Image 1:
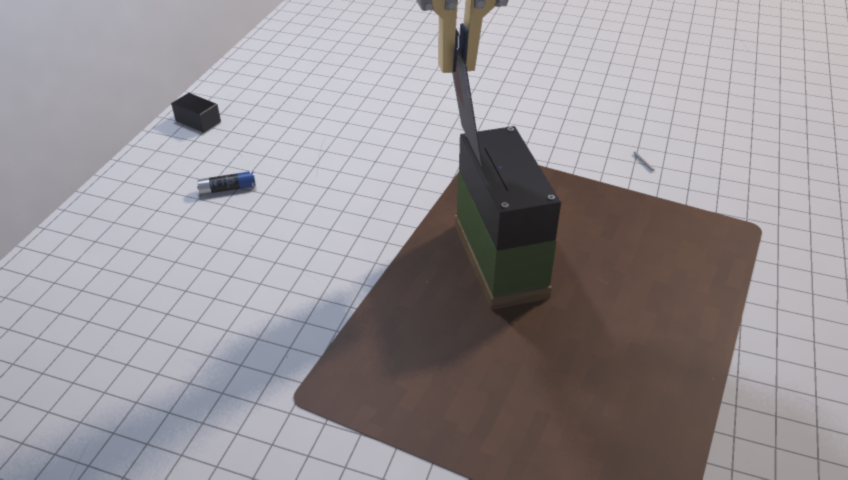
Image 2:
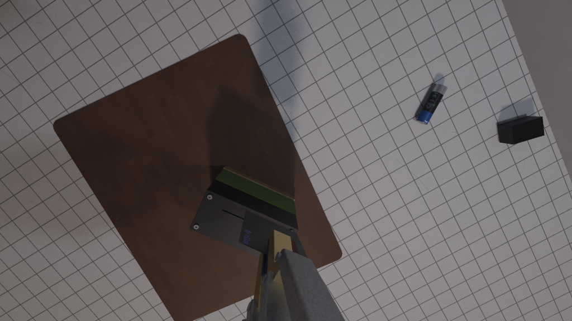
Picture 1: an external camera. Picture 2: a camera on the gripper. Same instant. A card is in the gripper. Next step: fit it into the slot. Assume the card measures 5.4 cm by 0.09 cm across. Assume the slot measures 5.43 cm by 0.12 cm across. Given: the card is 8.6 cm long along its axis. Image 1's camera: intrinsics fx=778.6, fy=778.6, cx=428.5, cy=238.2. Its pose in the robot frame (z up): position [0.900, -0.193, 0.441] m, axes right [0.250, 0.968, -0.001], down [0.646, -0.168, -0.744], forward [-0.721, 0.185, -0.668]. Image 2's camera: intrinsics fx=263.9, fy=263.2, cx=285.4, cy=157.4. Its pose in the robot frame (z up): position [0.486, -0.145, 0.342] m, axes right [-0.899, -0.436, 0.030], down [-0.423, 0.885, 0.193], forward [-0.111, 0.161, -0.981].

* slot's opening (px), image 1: (495, 168)
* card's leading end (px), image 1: (471, 145)
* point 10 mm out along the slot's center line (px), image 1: (496, 157)
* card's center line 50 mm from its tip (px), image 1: (462, 89)
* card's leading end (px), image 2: (271, 222)
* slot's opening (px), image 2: (247, 220)
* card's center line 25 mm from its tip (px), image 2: (272, 229)
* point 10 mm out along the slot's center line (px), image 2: (246, 225)
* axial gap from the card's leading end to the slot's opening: 8.7 mm
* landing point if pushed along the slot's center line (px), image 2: (271, 218)
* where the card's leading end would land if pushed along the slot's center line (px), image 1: (471, 155)
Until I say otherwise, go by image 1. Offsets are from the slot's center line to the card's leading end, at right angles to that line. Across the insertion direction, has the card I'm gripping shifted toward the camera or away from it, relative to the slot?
It has shifted away from the camera.
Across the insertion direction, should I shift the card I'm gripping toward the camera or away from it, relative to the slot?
I should shift it toward the camera.
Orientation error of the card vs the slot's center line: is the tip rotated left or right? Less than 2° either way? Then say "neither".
right
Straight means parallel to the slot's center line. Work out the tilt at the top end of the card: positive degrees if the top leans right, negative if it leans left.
-9°
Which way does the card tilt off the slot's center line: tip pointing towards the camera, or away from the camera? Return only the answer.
away
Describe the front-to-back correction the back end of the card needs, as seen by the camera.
Leaning away from the camera
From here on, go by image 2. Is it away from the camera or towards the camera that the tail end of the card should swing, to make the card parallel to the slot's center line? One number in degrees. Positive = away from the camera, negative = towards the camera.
10
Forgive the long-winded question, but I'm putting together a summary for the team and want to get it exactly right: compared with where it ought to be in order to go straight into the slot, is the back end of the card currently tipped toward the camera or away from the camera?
Toward
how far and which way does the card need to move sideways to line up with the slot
23.4 mm left
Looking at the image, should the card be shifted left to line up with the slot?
Yes
